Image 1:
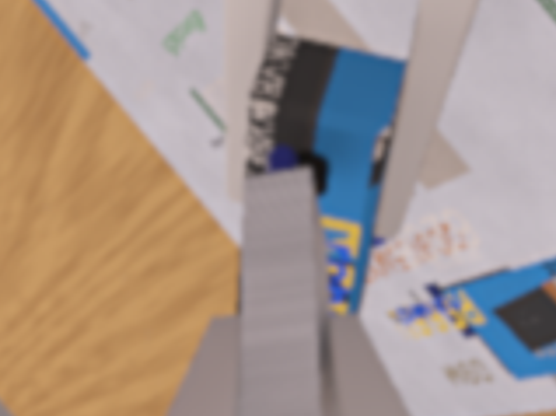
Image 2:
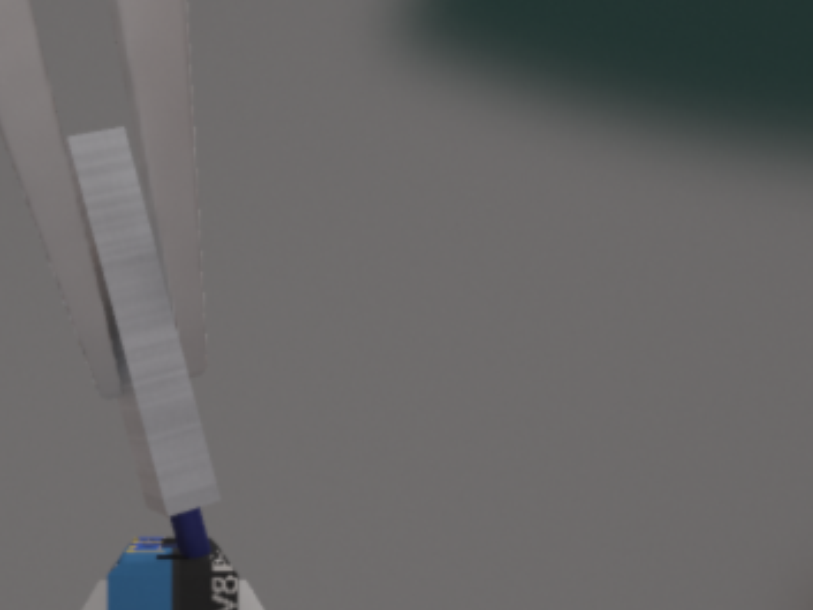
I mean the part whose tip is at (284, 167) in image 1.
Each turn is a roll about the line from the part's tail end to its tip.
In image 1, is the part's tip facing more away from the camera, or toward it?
away

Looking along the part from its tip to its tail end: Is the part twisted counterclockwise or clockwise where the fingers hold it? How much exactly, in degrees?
clockwise, 10.2°
